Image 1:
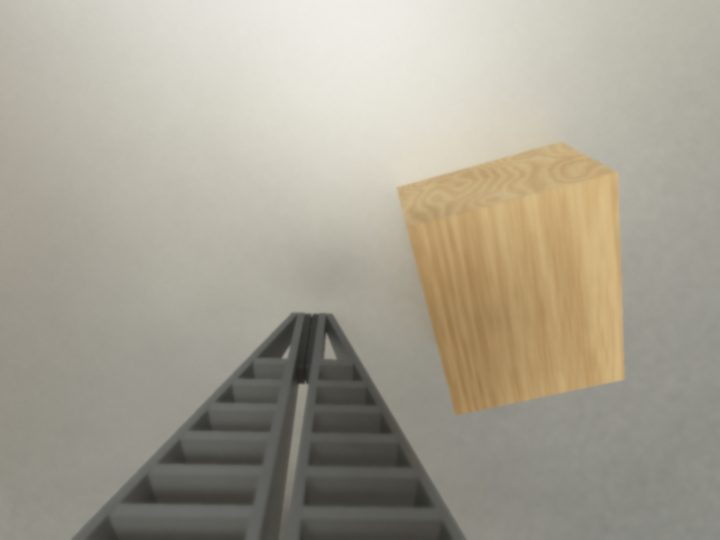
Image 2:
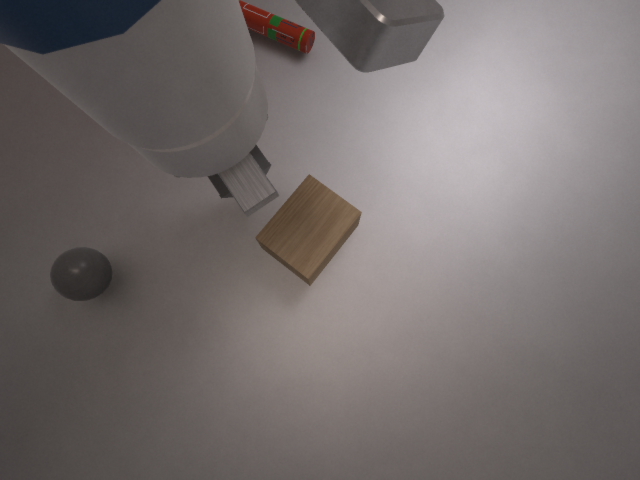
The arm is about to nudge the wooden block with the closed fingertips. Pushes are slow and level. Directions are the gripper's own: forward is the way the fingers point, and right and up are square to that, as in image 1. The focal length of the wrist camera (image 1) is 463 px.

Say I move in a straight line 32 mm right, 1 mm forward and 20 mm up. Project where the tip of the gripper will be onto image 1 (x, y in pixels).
(441, 254)

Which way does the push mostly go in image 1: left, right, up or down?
right

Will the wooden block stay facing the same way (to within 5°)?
No.
